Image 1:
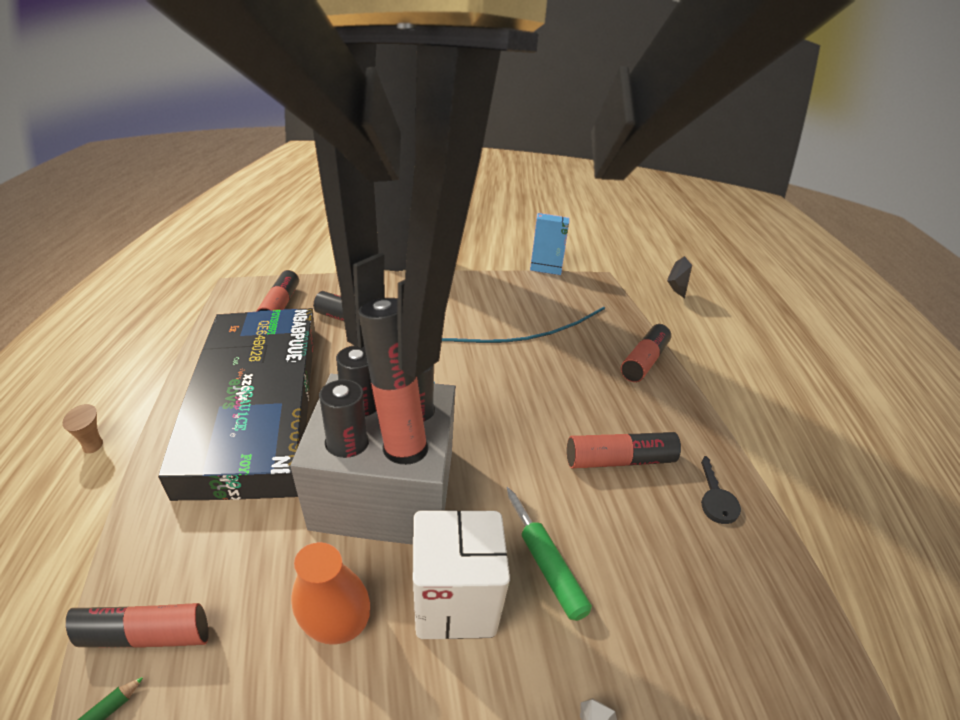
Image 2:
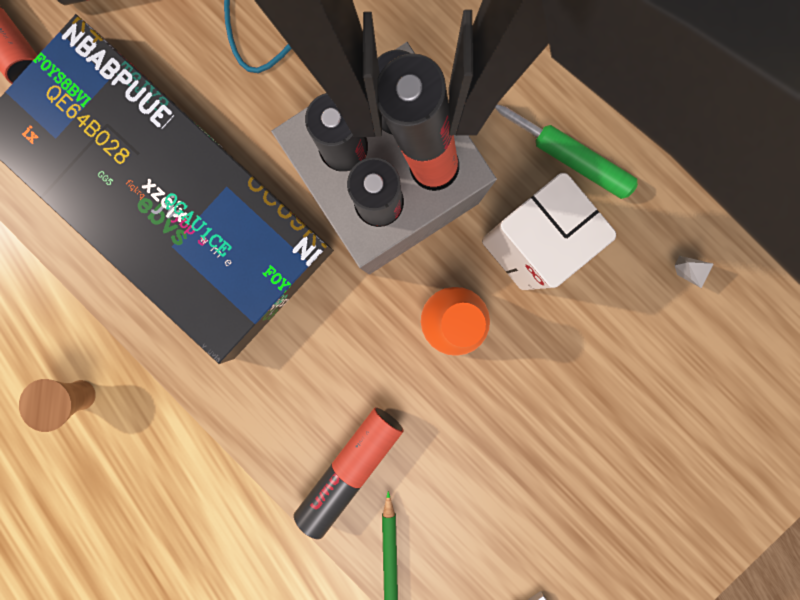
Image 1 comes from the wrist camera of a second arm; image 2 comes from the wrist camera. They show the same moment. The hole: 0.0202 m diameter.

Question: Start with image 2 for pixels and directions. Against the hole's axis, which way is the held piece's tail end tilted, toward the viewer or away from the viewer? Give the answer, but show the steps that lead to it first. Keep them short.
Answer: Leading end at (434, 163)
50 mm back along its center line: (417, 112)
If it were straight, that would be at (444, 110)
The difference has a component of 6.6 px toward the viewer
At about 3.51 px/mm, that's 6.6 / 3.51 = 1.9 mm
Its tail end leans asin(1.9 / 50) = 2° that way, so its leading end points away from the viewer
Answer: Toward
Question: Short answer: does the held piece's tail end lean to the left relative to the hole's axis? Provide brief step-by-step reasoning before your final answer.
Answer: Leading end at (434, 163)
50 mm back along its center line: (417, 112)
If it were straight, that would be at (444, 110)
The difference has a component of 26.4 px to the left
At about 3.51 px/mm, that's 26.4 / 3.51 = 7.5 mm
Its tail end leans asin(7.5 / 50) = 9° that way, so its leading end points to the right
Answer: Yes
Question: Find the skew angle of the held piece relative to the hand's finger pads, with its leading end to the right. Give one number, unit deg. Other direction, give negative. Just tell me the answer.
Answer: 9
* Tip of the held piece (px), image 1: (405, 443)
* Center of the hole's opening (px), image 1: (405, 447)
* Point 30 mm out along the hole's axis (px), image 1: (404, 394)
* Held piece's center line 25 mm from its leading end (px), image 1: (396, 396)
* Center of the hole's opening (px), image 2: (434, 165)
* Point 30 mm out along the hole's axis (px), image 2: (439, 138)
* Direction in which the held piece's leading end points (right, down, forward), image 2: [0.17, -0.01, 0.98]
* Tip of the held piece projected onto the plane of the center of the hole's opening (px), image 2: (434, 165)
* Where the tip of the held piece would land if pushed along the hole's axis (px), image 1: (405, 447)
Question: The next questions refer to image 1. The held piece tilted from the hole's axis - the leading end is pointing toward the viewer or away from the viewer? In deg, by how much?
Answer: 6° toward
